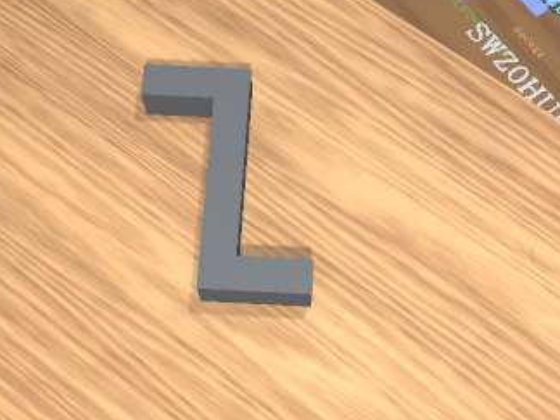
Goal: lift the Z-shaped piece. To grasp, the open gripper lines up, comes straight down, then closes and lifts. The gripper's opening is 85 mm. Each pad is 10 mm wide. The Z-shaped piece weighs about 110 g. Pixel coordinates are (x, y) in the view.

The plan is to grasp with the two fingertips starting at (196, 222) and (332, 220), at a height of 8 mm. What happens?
It's held firmly, and lifts cleanly.
